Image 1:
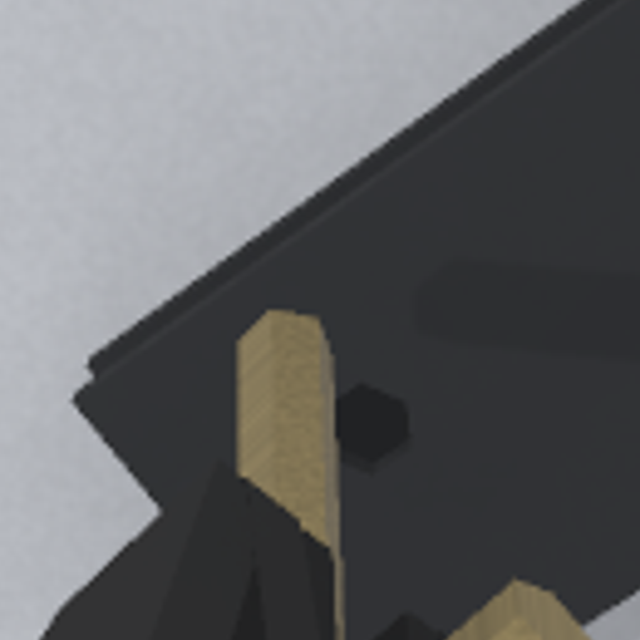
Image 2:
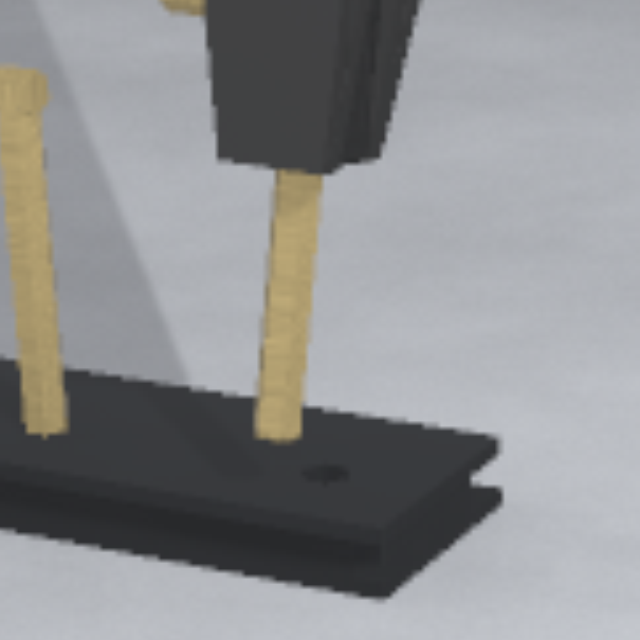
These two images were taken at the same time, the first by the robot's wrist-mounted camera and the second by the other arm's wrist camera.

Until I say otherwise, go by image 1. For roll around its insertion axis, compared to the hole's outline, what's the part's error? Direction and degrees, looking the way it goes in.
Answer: Counterclockwise 10°
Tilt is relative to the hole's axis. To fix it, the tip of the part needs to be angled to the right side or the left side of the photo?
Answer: It needs to be angled to the right side.
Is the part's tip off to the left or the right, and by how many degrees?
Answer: The left, 6°
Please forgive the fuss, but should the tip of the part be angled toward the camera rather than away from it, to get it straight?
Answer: No
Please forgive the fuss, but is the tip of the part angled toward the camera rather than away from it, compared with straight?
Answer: Yes
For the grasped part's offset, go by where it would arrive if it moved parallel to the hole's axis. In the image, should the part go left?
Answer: No
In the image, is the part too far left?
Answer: Yes
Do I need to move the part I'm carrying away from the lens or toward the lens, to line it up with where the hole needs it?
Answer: I need to move it away from the lens.
